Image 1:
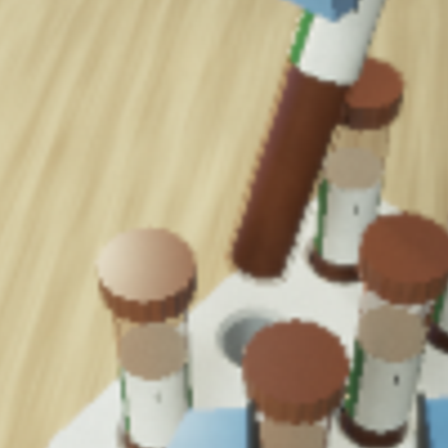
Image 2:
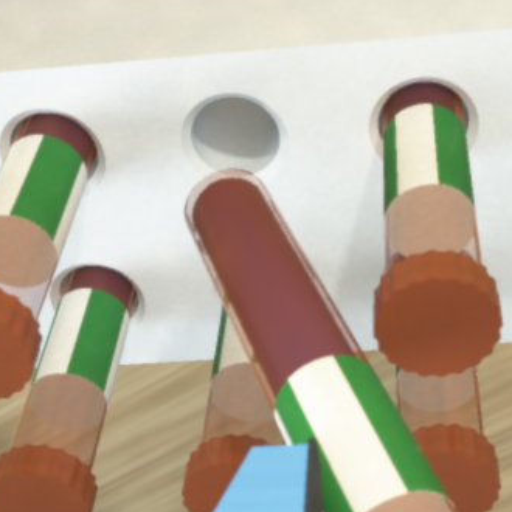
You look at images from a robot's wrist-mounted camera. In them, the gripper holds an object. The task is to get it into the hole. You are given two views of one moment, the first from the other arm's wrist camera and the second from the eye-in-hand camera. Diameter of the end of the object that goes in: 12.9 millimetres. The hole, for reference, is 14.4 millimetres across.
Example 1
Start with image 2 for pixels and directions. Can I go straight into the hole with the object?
No. Tilt the object's rear end 21° left and 5° to the far side, pivoting on its leading end. Move the object 1.6 mm to the far side. Then slide it straight in.
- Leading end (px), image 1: [255, 268]
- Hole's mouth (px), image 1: [256, 339]
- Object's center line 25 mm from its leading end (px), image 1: [292, 157]
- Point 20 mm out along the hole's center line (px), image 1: [259, 275]
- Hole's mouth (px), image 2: [234, 142]
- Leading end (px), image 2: [225, 204]
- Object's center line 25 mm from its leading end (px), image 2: [277, 304]
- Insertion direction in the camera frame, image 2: [0.03, -0.69, 0.73]
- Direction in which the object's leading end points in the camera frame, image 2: [-0.33, -0.64, 0.69]
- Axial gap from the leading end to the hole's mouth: 20.2 mm
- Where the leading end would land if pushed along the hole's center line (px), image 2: [237, 133]
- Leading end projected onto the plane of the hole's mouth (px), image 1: [253, 333]
